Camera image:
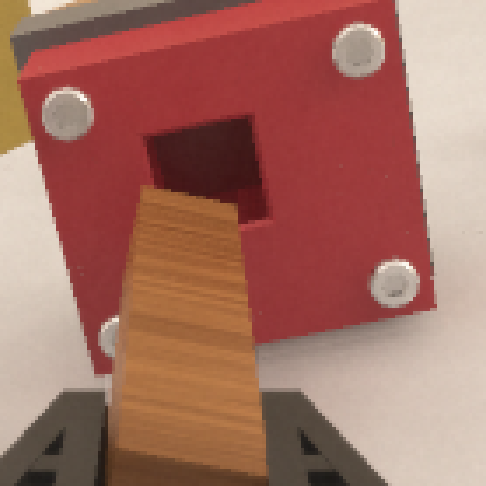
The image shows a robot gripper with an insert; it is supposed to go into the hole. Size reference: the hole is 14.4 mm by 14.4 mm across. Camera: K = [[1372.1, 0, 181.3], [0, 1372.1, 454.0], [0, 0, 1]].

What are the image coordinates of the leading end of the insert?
[179, 240]
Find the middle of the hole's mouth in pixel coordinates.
[207, 180]
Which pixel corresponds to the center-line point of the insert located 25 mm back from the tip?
[179, 305]
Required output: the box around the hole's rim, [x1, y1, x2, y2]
[143, 117, 269, 241]
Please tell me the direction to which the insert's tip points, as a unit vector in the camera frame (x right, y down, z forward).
[0.00, -0.44, 0.90]
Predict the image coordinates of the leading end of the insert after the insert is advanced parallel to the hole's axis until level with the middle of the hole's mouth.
[179, 226]
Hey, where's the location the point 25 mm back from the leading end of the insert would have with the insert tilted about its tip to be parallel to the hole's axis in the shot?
[179, 305]
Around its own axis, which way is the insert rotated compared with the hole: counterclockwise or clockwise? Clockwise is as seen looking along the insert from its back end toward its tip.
Clockwise
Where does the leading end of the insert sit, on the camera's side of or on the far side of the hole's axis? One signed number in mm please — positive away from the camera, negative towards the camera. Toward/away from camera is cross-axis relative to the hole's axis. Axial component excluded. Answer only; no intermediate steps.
+6.4
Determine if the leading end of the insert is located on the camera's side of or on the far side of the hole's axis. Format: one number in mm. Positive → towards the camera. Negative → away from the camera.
-6.4
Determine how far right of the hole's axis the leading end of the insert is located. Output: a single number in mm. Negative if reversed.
-4.0
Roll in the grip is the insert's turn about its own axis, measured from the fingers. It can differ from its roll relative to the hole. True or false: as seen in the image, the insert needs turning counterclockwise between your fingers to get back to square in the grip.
True
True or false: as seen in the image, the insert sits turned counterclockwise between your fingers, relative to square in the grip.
False
